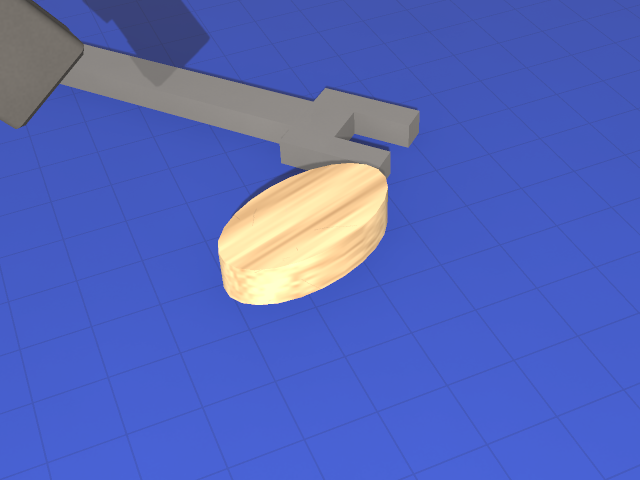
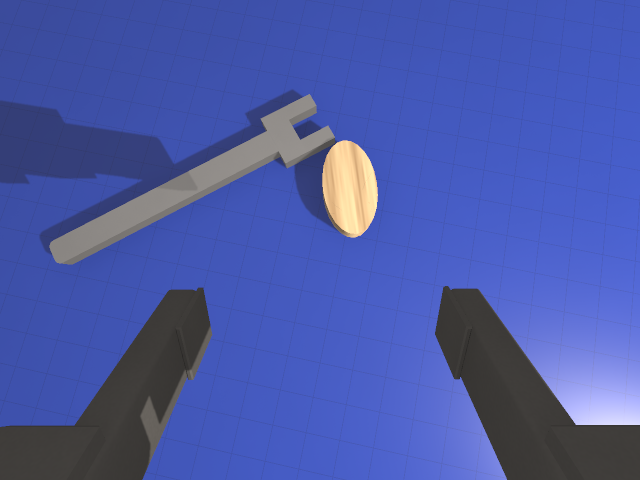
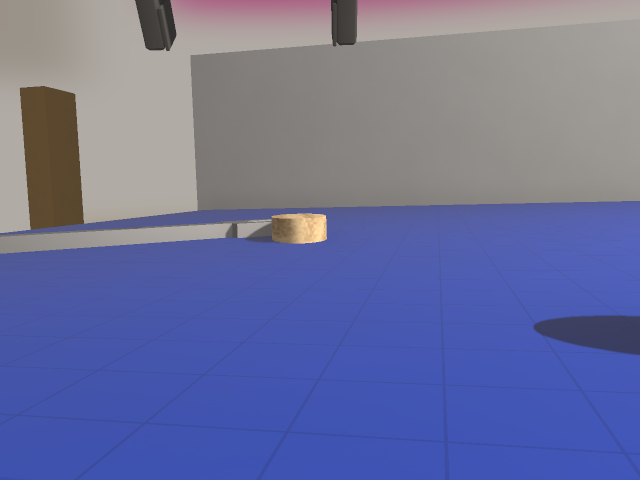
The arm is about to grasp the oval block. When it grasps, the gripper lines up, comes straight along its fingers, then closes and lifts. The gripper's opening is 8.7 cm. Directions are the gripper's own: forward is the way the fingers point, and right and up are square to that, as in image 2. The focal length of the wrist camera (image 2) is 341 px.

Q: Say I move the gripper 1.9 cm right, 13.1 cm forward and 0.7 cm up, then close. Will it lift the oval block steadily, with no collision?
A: Yes.

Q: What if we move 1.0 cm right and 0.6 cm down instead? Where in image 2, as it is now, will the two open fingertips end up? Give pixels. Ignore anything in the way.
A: (237, 322) and (463, 321)

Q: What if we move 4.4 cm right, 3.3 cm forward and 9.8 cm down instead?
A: (323, 408) and (471, 408)

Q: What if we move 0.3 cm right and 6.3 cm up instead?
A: (187, 141) and (481, 139)

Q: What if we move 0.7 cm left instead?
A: (190, 311) and (420, 310)
